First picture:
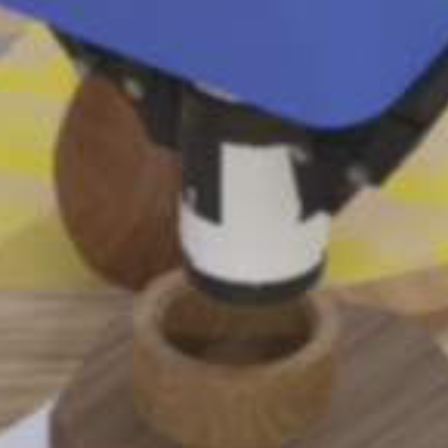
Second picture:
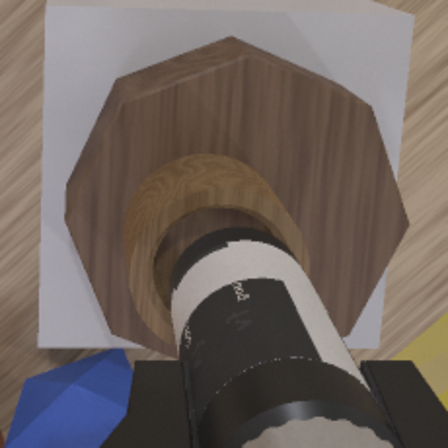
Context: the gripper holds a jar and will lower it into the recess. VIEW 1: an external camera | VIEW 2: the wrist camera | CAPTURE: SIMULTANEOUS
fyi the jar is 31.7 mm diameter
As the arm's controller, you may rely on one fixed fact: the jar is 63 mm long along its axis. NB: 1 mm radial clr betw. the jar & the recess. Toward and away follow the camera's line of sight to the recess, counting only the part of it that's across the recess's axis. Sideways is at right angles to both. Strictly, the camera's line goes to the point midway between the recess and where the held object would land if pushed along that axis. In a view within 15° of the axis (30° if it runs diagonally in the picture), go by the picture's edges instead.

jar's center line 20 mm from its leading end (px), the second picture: (257, 349)
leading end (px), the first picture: (253, 272)
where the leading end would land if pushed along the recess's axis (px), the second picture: (223, 258)
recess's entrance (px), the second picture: (219, 274)
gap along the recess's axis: 10.3 mm
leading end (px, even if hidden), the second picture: (234, 284)
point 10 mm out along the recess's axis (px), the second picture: (230, 300)
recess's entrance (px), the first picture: (236, 317)
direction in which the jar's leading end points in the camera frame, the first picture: [-0.04, 0.86, 0.51]

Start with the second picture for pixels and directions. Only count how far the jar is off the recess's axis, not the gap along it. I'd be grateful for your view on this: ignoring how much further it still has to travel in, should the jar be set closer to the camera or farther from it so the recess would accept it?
farther

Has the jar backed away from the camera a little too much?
No
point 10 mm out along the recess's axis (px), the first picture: (238, 280)

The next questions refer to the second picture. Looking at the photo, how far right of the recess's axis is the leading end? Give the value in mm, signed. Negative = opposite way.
+2.4

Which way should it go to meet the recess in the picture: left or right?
Left
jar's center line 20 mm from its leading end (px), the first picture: (254, 194)

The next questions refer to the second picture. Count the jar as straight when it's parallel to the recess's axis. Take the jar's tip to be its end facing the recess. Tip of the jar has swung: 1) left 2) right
2
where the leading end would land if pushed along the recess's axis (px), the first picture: (251, 310)

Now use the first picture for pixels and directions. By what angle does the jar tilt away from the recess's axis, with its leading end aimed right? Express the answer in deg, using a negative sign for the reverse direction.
+1

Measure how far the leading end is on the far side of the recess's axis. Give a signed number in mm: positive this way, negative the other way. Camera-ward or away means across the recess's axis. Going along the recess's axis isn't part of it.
+2.9
